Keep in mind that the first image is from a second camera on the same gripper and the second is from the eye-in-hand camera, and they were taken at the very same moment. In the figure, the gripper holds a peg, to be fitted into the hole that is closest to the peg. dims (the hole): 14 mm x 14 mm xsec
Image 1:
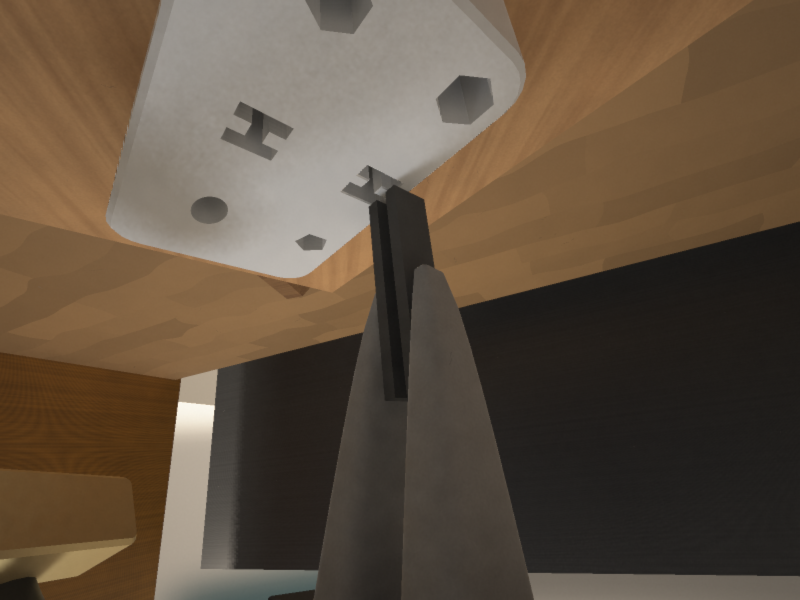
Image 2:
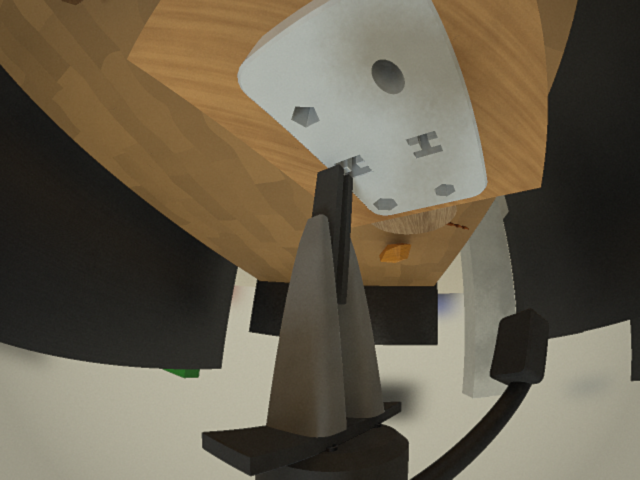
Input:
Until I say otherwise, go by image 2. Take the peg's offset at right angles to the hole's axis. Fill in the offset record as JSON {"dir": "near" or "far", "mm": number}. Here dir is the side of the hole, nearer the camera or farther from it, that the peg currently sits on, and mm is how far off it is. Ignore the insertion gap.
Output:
{"dir": "far", "mm": 6}
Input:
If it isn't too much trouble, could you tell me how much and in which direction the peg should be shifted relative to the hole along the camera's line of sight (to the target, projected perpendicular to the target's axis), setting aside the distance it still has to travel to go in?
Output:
6 mm toward the camera
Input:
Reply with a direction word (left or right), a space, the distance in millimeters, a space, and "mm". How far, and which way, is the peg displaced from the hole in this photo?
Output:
left 9 mm
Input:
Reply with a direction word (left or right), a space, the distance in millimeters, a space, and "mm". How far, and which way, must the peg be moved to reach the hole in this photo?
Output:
right 9 mm
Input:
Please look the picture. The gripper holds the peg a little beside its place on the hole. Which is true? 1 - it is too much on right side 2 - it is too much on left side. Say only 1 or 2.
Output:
2
